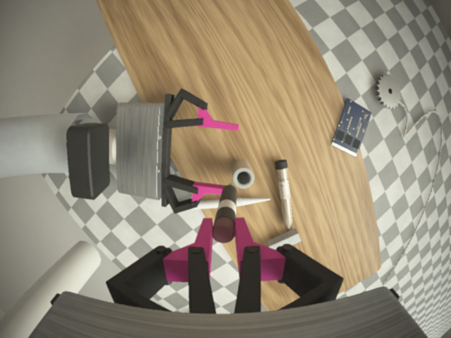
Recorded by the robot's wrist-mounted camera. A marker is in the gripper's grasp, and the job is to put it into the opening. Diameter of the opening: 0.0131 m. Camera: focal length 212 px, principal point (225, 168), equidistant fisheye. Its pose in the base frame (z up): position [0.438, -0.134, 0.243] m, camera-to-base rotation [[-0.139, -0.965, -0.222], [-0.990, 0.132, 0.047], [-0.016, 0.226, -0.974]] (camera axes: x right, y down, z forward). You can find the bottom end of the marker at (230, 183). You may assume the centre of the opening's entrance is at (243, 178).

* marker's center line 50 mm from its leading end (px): (227, 203)
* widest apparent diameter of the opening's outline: 13 px
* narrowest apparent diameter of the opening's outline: 13 px
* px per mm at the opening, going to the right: 1.0
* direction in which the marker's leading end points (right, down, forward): [0.07, -0.23, 0.97]
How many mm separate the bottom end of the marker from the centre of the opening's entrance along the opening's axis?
Unclear at this size: probably 0 to 16 mm. A closer look would help.
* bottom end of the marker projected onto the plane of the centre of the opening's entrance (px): (230, 181)
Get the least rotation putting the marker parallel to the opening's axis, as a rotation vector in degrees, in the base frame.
[3, 0, 0]
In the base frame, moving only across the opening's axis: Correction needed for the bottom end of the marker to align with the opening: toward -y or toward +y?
-y
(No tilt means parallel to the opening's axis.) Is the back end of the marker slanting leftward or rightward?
It slants leftward.
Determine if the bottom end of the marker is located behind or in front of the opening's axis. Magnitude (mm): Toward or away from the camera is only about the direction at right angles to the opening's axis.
behind, 1.4 mm
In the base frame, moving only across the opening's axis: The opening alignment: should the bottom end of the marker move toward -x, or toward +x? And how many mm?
+x, 1.5 mm
